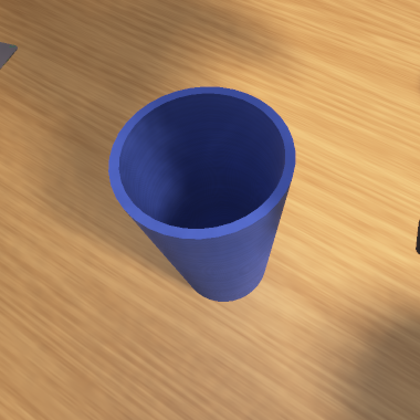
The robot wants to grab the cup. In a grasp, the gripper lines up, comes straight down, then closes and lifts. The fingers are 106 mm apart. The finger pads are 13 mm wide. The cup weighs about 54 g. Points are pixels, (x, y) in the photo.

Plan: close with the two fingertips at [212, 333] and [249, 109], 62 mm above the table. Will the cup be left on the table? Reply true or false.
false
